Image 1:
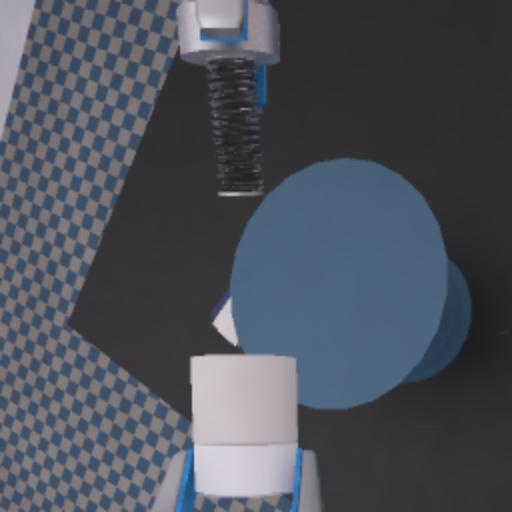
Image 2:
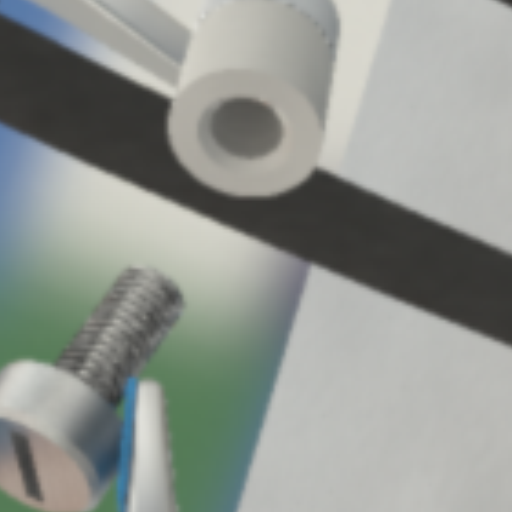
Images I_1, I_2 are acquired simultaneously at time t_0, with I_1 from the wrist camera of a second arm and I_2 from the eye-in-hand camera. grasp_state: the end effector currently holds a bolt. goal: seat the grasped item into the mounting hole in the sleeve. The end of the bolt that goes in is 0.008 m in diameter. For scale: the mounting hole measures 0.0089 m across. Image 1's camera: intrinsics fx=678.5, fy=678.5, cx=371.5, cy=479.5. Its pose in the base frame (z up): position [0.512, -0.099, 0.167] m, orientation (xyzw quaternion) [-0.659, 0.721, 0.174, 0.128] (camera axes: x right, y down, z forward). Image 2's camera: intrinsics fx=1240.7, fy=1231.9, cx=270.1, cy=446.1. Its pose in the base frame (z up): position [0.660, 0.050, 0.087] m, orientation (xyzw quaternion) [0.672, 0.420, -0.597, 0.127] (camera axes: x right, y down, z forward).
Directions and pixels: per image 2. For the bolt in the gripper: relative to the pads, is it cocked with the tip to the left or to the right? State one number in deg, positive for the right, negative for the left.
23.7

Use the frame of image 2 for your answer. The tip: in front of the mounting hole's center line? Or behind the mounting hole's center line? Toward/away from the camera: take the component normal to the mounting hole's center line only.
behind

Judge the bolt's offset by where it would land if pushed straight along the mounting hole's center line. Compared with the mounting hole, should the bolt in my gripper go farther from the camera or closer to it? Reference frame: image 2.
It should go closer to the camera.
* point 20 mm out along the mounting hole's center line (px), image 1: (241, 244)
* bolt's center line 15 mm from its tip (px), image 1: (233, 92)
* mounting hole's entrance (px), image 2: (245, 135)
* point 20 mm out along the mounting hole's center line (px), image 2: (220, 247)
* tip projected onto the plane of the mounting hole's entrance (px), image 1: (246, 355)

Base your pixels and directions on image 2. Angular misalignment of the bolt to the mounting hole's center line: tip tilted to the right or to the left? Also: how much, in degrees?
16.3° right

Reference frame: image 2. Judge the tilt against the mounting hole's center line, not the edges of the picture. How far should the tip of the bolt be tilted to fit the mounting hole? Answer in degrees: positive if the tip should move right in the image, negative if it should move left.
-16.3°
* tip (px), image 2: (153, 292)
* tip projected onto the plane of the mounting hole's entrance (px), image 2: (192, 142)
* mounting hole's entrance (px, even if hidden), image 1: (244, 358)

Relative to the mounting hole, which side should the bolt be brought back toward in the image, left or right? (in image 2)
Right

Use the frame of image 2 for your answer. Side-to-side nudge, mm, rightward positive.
5.9 mm
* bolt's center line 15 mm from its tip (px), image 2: (85, 386)
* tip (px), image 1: (242, 196)

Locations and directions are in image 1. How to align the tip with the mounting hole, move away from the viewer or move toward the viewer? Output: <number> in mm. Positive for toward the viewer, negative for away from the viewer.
-6.7
